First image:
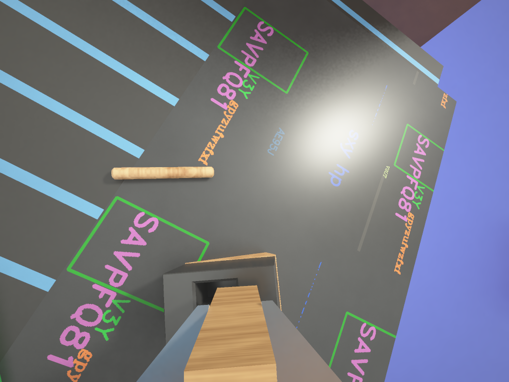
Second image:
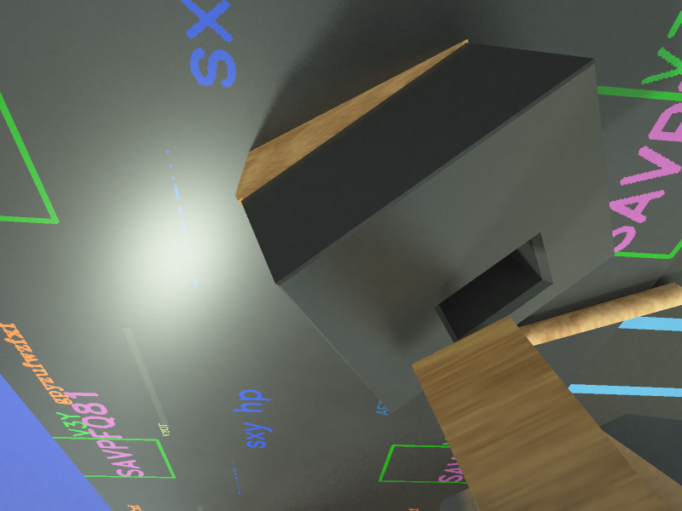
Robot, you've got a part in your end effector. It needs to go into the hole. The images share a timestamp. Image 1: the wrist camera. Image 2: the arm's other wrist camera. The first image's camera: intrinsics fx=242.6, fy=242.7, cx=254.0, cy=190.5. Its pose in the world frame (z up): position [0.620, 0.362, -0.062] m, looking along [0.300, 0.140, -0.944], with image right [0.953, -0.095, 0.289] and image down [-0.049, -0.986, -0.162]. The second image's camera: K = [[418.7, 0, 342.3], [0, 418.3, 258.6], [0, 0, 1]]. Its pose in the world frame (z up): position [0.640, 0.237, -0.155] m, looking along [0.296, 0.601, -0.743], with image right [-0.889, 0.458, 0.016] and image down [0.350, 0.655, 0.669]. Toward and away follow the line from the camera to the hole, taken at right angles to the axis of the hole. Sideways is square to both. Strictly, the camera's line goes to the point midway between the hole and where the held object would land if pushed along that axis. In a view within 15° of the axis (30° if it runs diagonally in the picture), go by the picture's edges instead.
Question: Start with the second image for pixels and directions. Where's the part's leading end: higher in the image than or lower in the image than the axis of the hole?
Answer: Lower

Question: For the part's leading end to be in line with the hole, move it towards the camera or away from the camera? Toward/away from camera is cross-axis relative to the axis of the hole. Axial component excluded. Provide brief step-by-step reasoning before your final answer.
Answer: The second image: leading end at (466, 355), hole at (497, 294)
The first image: leading end at (237, 297), hole at (215, 295)
Let g be the gap along the axis, d the offset away from the second image's camera, and s the offset downward in the second image
s ≈ 15.1 mm
In the second image it looks 4.3 mm out along the axis: 0.81 g + 0.59 d - 0.05 s = 4.3
In the first image it looks 10.6 mm across the axis (right is positive): -0.86 d + 0.51 s = 10.6
Solving: g = 8.7 mm, d = -3.4 mm
Answer: Away

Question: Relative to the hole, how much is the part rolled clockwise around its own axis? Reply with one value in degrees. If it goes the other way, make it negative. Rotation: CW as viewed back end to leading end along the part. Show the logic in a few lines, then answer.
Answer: Across its leading end, its midline runs from (419, 378) to (513, 331)
Matched to the hole, that would run from (420, 380) to (513, 330)
So it's rolled about 3° clockwise
Answer: 3

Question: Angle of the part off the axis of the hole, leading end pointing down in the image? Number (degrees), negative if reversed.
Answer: -8
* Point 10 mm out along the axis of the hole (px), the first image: (211, 300)
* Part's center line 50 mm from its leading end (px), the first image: (235, 335)
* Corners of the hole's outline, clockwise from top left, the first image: (194, 283), (235, 280), (237, 306), (195, 309)
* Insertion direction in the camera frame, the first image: [0.09, 0.13, 0.99]
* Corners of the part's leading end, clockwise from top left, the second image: (411, 364), (508, 315), (518, 347), (428, 392)
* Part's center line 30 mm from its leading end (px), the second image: (548, 487)
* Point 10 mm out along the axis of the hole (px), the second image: (525, 319)
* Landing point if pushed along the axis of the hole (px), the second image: (445, 331)
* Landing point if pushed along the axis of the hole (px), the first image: (239, 293)

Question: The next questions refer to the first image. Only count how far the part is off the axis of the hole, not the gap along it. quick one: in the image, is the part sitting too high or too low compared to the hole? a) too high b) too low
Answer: a

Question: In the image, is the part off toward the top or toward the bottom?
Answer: Top

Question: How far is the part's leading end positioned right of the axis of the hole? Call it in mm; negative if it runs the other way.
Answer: 15.4

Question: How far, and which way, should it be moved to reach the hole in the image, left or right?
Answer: 15.4 mm left
